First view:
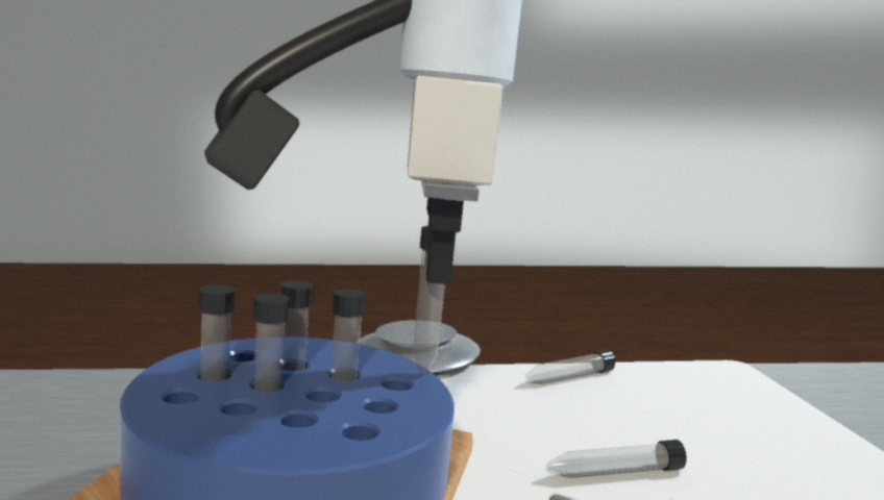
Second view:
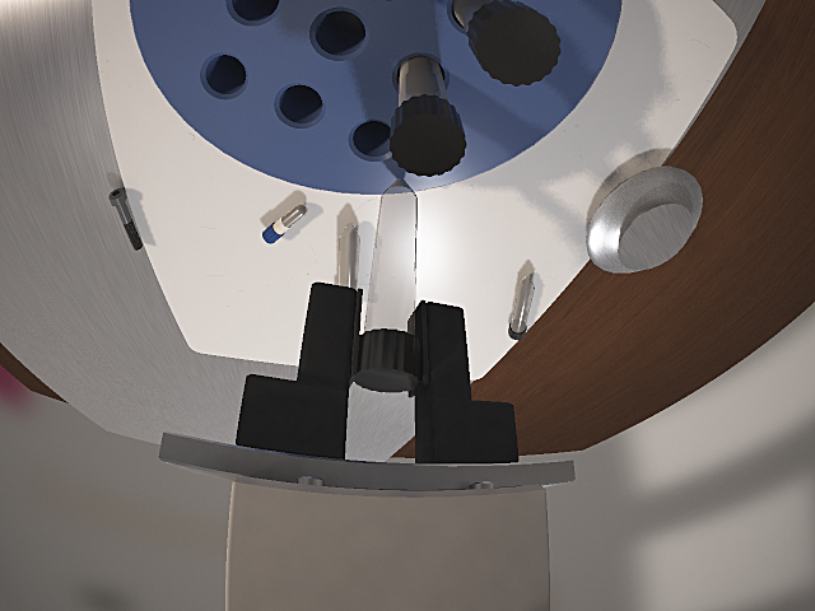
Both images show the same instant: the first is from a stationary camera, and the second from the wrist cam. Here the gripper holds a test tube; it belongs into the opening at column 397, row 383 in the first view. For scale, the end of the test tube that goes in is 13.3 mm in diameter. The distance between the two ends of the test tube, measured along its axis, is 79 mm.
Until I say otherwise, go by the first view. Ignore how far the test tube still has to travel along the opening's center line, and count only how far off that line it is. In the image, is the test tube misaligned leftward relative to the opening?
No
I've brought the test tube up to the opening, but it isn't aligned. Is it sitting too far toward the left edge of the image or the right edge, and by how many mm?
The right edge, 13.1 mm
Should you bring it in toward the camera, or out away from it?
In toward the camera
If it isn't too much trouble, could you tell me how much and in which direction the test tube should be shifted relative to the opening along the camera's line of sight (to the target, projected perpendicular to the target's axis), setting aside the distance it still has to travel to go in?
14.6 mm toward the camera
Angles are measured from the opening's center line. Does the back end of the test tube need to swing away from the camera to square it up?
Yes
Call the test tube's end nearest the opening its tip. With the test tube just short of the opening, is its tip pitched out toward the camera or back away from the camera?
Back away from the camera
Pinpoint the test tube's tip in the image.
(423, 372)
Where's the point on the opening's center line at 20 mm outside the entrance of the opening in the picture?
(400, 346)
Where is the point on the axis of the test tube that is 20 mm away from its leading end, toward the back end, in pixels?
(426, 337)
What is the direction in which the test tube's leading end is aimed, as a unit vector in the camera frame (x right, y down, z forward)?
[-0.10, 0.96, 0.25]
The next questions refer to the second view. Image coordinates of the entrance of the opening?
(373, 141)
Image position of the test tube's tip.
(400, 181)
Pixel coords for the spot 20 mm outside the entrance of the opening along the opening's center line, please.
(369, 173)
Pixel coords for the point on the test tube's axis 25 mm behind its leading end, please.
(397, 225)
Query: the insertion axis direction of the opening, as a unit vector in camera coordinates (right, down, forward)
[0.02, -0.85, 0.53]
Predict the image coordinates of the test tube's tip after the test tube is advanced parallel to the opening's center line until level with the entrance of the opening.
(400, 179)
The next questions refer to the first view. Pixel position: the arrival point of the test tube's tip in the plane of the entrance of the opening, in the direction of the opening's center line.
(422, 375)
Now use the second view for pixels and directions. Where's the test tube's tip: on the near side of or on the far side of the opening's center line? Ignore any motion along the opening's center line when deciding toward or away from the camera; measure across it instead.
far side
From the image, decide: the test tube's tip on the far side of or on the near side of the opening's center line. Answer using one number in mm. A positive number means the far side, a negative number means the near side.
+16.4
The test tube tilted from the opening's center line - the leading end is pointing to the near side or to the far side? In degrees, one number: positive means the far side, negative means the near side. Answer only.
0
